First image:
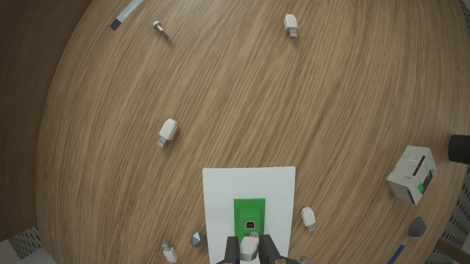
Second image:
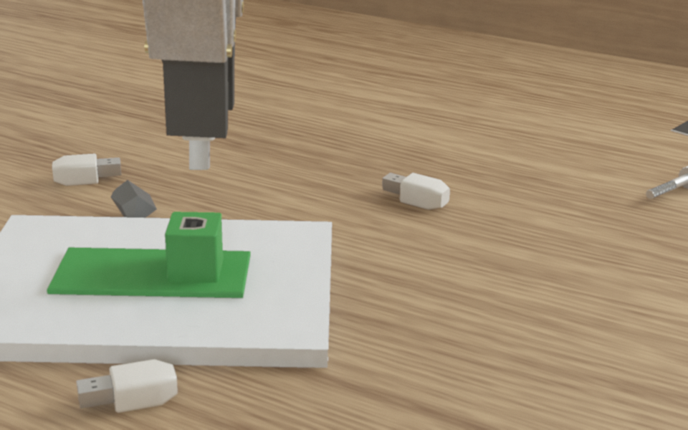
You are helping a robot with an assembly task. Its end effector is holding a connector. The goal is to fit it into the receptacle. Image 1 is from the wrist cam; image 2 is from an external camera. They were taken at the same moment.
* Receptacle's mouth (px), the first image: (250, 225)
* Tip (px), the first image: (254, 235)
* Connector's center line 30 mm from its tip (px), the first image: (246, 254)
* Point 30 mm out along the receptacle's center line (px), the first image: (251, 241)
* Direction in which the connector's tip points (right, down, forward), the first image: [0.30, -0.02, 0.95]
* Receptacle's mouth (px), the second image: (193, 223)
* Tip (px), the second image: (199, 168)
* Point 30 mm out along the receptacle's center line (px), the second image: (190, 156)
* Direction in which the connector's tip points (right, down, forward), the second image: [-0.03, 0.98, 0.19]
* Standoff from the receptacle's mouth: 26.0 mm
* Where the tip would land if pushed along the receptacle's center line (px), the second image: (202, 226)
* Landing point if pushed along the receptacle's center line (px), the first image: (252, 221)
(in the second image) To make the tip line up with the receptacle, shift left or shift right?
Left
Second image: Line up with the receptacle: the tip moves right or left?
Left
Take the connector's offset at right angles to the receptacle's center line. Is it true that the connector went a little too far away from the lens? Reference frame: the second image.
No
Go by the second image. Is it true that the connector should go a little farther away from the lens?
Yes
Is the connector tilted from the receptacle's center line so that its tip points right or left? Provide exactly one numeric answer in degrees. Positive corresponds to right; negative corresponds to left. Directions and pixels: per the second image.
-2
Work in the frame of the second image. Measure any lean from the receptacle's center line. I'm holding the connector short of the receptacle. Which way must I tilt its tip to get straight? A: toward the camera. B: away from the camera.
B
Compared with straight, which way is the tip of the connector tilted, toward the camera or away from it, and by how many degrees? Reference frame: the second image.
Toward the camera, 15°
